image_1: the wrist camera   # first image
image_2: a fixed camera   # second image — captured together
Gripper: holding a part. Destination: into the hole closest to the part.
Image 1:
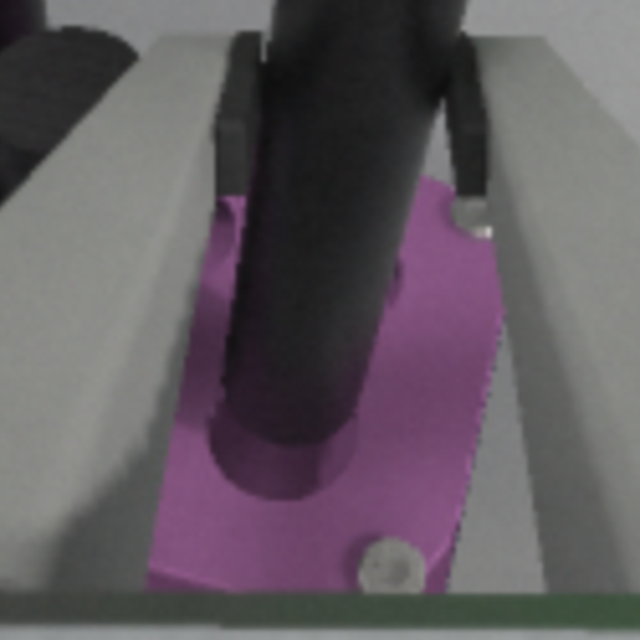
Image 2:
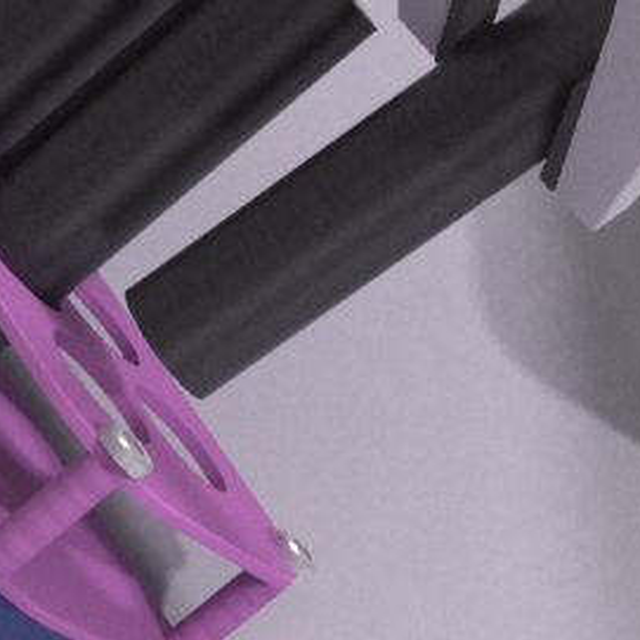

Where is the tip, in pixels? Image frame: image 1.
[292, 379]
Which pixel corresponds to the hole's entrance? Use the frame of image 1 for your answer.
[283, 428]
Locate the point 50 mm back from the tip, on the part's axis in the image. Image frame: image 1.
[356, 63]
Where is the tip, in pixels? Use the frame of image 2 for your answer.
[165, 344]
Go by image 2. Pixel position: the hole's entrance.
[102, 386]
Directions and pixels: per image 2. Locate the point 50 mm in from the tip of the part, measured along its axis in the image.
[537, 78]
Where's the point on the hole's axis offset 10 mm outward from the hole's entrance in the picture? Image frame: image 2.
[169, 329]
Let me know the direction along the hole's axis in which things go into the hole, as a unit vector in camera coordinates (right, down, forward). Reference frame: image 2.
[-0.75, 0.62, 0.22]
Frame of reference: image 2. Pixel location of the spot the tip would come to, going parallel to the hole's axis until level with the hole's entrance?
[108, 392]
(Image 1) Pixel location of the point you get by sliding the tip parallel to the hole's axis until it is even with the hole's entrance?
[290, 420]
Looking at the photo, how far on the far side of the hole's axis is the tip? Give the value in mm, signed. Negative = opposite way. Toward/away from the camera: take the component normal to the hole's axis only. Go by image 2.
0.6
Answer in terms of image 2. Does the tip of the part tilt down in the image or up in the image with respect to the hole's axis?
up
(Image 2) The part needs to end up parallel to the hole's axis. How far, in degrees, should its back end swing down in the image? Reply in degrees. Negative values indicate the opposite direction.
-4.6
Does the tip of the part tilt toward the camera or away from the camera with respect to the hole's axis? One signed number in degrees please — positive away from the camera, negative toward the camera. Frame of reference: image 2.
2.4
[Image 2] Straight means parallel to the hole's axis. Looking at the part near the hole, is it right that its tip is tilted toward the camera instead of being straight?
No
